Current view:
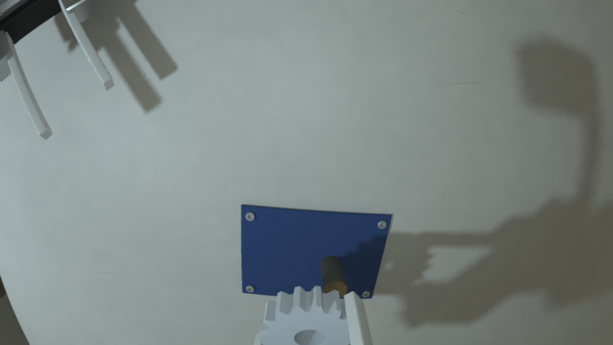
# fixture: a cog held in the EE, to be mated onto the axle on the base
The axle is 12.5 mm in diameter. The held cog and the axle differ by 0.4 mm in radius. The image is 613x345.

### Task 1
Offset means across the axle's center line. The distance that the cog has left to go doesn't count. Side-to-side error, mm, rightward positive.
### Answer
-14.4 mm
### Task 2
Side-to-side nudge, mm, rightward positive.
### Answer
14.4 mm
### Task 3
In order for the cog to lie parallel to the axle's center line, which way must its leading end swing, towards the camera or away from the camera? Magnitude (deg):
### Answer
Away, 4 degrees
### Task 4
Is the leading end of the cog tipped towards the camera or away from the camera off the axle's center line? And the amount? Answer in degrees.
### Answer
Towards, 4 degrees
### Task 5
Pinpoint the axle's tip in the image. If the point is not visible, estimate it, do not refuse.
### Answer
(335, 290)
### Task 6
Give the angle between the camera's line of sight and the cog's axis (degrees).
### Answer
50 degrees
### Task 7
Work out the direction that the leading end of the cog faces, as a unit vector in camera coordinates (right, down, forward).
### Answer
[0.00, -0.31, 0.95]
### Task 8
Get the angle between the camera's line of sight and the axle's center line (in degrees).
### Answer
40 degrees
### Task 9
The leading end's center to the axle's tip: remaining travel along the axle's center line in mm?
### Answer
20.4 mm
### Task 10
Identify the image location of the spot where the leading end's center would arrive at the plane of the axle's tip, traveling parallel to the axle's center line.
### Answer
(307, 291)
